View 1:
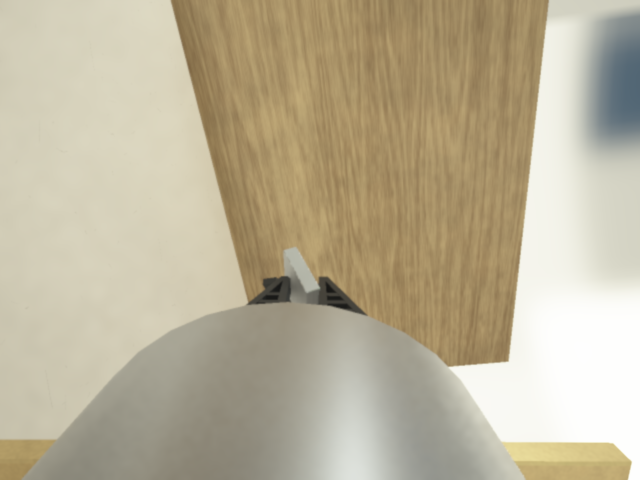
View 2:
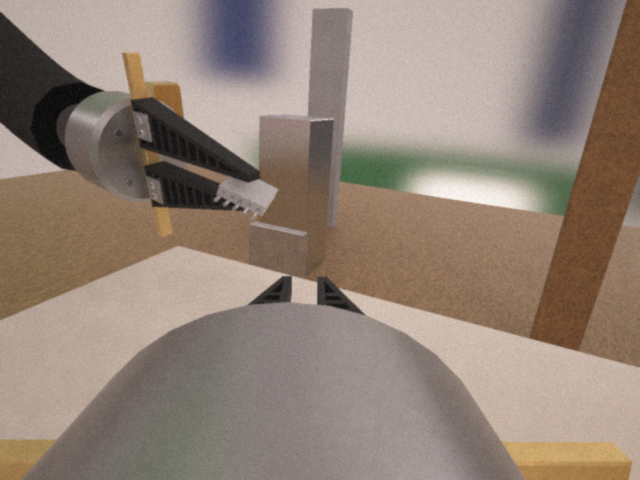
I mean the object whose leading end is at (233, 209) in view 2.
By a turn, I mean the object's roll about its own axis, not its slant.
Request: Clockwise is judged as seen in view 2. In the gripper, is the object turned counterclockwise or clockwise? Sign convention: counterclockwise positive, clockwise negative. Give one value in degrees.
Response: -23.9

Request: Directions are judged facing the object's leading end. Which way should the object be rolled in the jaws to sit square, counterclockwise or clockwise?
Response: Counterclockwise

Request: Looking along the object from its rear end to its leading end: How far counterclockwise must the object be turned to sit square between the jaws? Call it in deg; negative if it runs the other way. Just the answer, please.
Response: -23.9
